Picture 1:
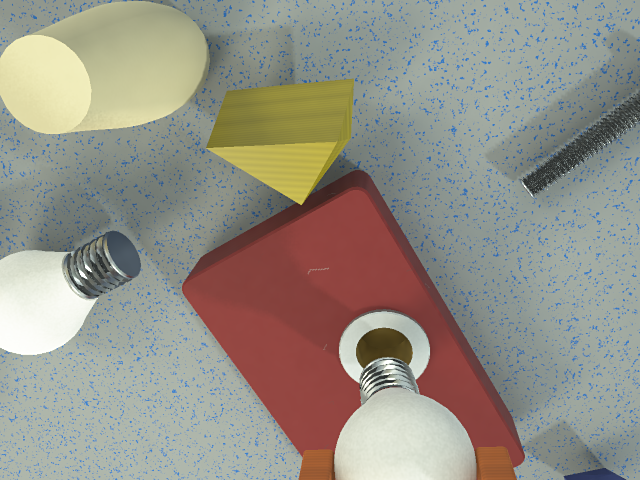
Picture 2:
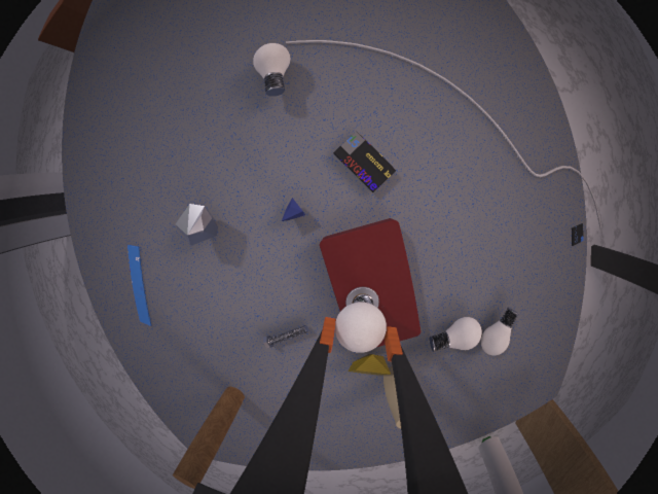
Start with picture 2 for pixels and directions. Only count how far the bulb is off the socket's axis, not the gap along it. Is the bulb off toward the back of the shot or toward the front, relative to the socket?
Toward the front
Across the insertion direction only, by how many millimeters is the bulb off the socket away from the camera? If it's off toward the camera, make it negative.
-4 mm
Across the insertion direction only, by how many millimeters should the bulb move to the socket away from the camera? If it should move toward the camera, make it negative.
+4 mm
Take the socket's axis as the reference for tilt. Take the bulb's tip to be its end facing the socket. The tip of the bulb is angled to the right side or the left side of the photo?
It is angled to the right side.
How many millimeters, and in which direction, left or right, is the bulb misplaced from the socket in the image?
1 mm, right
